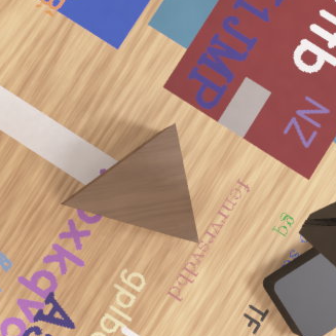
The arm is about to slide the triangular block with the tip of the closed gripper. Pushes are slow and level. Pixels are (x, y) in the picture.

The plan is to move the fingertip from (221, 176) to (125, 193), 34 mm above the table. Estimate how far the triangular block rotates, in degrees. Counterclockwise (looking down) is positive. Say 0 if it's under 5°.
0
